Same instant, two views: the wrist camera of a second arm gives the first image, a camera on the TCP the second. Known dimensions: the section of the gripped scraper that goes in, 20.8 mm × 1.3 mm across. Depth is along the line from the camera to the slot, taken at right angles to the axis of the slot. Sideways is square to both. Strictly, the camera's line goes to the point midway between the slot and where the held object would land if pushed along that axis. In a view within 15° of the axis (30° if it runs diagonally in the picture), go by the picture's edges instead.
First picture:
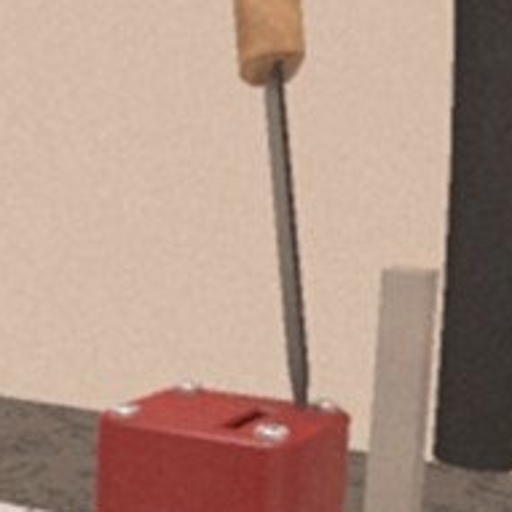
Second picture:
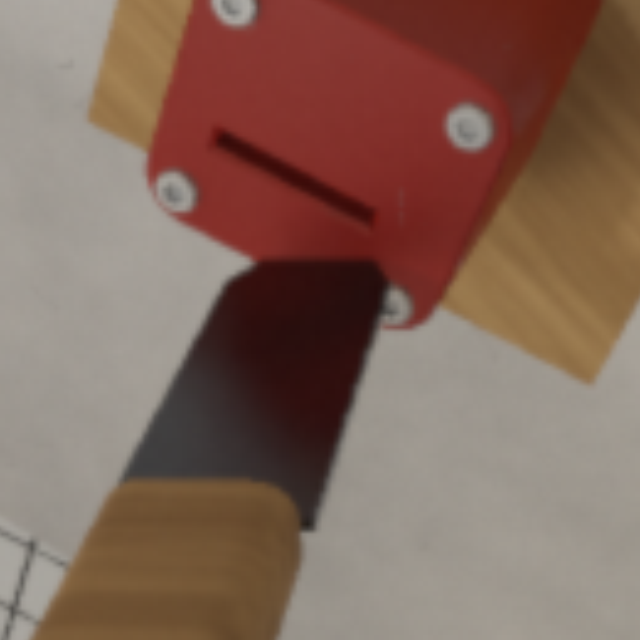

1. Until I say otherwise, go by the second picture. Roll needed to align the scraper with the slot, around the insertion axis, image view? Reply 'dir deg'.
cw 25

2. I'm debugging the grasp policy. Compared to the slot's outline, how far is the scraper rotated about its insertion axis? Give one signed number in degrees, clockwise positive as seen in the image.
-25°

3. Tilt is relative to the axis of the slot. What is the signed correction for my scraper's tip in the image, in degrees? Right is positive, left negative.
5°

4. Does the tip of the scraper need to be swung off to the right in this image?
Yes.

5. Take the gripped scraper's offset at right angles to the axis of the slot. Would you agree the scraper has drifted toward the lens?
No

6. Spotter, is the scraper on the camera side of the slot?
No

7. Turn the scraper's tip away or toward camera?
toward

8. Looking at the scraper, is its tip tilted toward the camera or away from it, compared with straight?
away

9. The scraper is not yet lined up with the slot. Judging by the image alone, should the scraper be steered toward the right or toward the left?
Toward the left

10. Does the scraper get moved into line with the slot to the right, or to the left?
left

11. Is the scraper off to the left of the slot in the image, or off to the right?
It's off to the right.
